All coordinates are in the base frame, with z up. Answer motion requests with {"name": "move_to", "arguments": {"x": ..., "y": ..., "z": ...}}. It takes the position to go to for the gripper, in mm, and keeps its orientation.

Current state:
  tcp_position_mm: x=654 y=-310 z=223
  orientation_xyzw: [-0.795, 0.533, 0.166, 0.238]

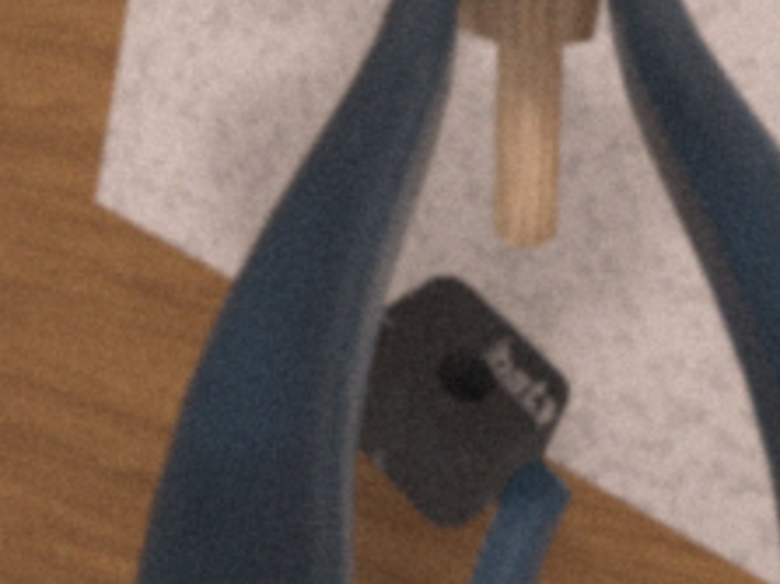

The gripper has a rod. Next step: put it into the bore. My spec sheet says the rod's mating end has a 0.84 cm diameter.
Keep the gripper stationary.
{"name": "move_to", "arguments": {"x": 654, "y": -310, "z": 223}}
